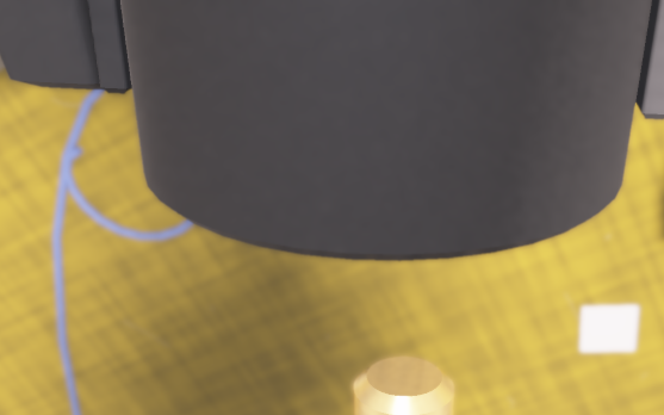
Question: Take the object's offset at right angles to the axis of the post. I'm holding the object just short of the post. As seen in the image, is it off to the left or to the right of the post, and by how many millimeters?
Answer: To the left, 2.0 mm
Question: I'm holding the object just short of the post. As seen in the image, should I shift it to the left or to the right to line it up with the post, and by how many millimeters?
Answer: To the right, 2.0 mm
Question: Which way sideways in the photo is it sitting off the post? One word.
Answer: left
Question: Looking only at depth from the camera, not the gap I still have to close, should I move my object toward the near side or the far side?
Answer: Toward the near side.
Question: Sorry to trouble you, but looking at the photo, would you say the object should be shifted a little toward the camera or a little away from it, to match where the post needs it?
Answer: toward
